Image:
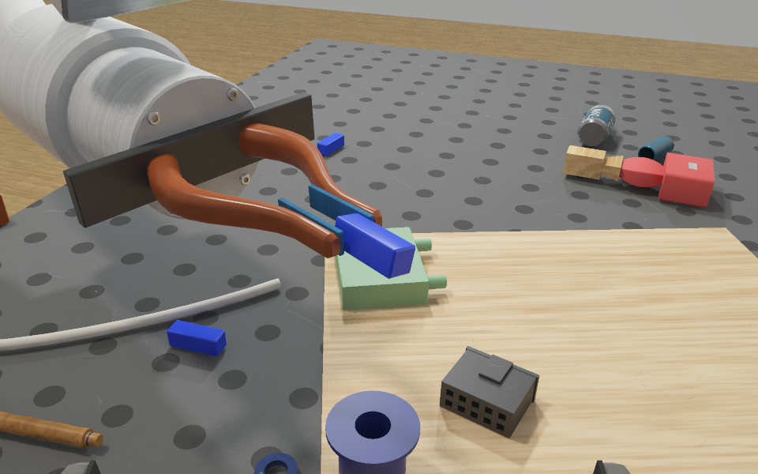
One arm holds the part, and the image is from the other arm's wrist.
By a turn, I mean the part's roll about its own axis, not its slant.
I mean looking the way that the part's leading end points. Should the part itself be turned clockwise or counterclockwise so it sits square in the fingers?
Clockwise
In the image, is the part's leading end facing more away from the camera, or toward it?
Toward
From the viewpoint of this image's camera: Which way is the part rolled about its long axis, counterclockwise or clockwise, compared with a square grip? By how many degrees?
Clockwise, 15 degrees
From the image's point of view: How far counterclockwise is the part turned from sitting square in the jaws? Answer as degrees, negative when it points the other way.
-15
